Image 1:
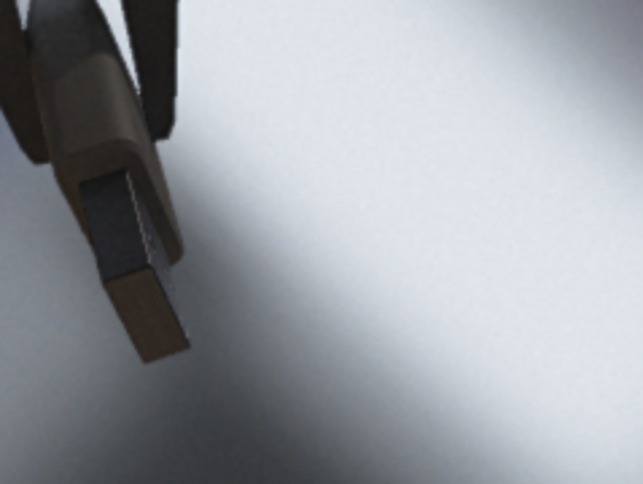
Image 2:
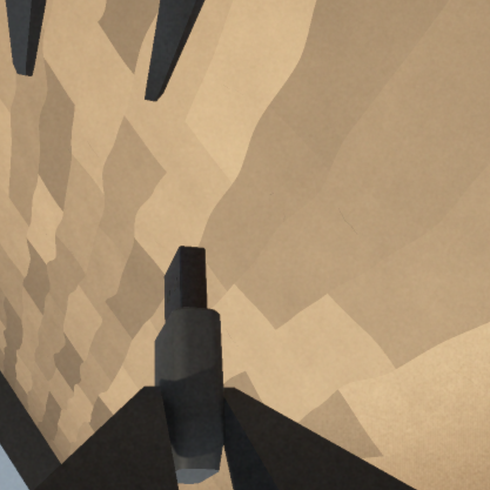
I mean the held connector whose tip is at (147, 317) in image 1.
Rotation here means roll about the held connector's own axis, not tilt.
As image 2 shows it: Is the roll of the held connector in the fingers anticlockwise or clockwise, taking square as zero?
Clockwise
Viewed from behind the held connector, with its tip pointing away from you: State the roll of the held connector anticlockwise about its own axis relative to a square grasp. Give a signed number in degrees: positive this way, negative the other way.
-10
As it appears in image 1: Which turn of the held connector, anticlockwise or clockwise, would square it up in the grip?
Clockwise
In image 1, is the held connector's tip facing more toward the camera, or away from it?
Toward
